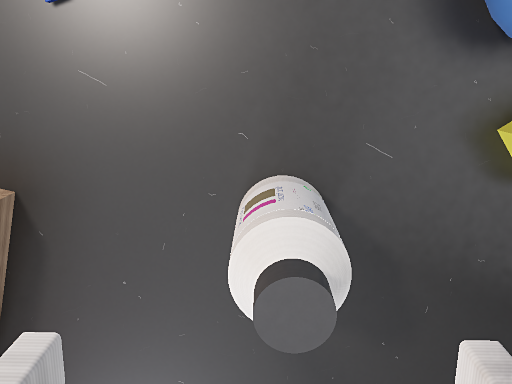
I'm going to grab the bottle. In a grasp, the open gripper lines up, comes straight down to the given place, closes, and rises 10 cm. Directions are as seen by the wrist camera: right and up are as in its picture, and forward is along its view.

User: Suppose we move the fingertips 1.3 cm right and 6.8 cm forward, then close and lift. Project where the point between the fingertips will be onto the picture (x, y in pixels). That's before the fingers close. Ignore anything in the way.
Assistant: (292, 300)

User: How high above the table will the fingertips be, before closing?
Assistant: 8.7 cm

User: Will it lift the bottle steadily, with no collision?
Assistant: Yes.

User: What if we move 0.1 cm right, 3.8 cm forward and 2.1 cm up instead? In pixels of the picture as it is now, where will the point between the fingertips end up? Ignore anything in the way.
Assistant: (261, 254)
